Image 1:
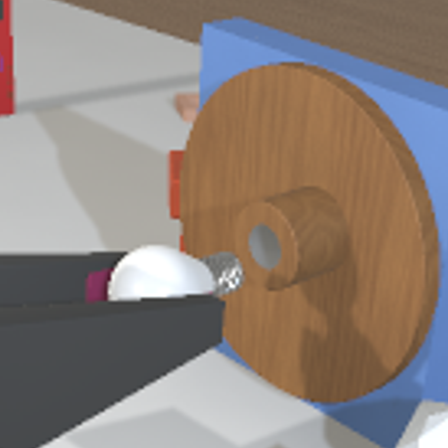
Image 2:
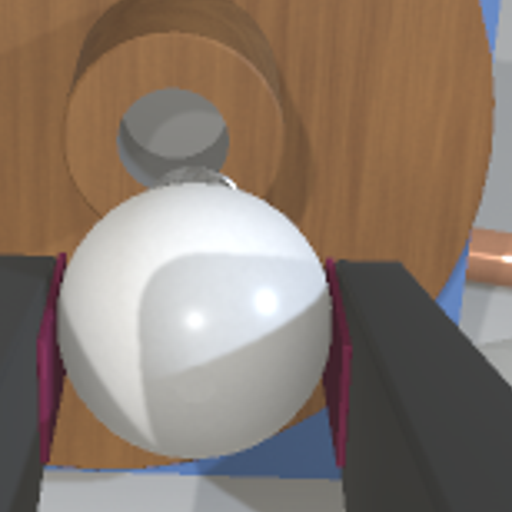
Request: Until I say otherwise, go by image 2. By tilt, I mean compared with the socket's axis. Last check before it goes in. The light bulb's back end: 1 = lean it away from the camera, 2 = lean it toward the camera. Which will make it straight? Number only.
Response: 1

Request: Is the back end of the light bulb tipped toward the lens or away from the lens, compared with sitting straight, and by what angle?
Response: Toward the lens, 2°

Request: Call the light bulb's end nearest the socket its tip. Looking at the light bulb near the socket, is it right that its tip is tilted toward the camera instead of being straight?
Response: No

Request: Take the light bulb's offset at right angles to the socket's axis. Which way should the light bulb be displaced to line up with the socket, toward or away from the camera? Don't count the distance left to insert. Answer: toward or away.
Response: toward

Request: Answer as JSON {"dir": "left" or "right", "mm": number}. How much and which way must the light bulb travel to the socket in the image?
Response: {"dir": "left", "mm": 3}

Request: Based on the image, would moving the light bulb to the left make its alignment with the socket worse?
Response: No

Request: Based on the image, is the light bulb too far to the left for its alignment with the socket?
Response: No
